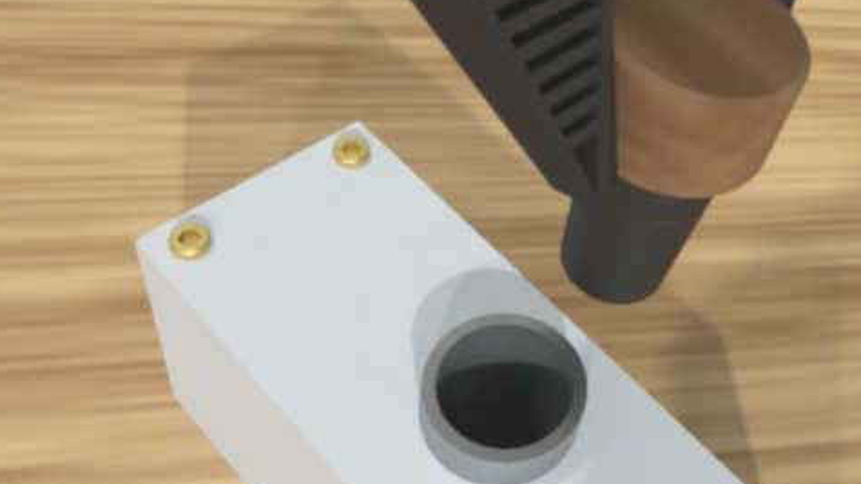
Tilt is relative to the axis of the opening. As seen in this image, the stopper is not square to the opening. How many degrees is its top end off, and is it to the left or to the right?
4 degrees, to the right
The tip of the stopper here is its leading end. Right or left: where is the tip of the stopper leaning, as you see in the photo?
left
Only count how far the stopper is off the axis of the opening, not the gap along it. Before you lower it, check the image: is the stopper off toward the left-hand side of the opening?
No
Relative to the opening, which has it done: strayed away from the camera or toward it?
away
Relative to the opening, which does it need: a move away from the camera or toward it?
toward
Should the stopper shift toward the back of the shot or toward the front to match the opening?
Toward the front
